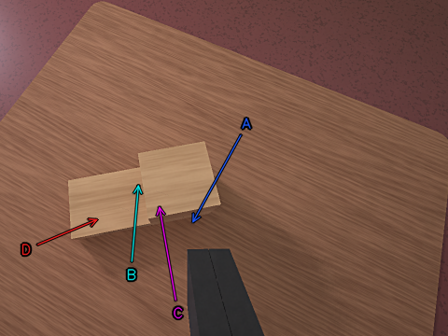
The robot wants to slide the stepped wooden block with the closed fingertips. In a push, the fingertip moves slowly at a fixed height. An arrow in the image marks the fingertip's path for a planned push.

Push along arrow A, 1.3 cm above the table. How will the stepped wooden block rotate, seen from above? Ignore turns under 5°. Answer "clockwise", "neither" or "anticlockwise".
clockwise

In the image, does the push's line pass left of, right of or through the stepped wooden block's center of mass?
Right of it

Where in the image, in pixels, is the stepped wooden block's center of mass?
(155, 191)

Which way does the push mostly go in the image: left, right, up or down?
down

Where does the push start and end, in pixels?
From (240, 135) to (193, 221)
